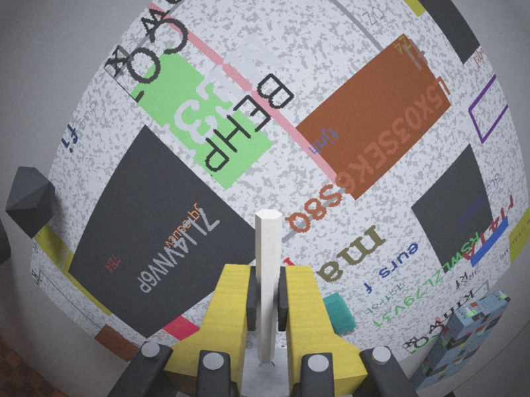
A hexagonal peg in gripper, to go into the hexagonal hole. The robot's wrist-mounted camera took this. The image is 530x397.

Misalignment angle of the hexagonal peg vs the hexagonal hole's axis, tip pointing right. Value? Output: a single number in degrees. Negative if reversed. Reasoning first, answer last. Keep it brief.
Tip at x=265, y=357
50 mm back along its center line: x=267, y=283
If it were straight, that would be at x=257, y=283
The difference has a component of 10.2 px right
At about 2.92 px/mm, that's 10.2 / 2.92 = 3.5 mm
Its tail end leans asin(3.5 / 50) = 4° that way, so its tip points left
Final answer: -4

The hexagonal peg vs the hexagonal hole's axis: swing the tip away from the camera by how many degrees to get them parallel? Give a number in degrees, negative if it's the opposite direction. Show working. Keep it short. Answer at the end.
If it were straight, the hexagonal peg would be seen about 31° from end-on
It's seen about 31° from end-on
Its tail end leans 31 - 31 = 0°
Final answer: 0

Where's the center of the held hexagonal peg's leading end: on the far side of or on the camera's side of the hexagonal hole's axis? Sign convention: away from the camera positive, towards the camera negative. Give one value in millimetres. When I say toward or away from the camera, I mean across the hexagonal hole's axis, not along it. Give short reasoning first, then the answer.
Tip at x=265, y=357, hexagonal hole at x=266, y=365
Gap along the axis ≈ 8.4 mm
Pushed straight in, it lands at x=266, y=365
Its miss has a component of 0.0 px away from the camera
Scale that way ≈ 1.58 px/mm
Offset = 0.0 / 1.58 = 0.0 mm
Final answer: 0.0
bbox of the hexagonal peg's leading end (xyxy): [258, 352, 273, 363]
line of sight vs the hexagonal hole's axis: 29 degrees
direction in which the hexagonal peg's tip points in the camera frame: [-0.01, 0.94, 0.33]
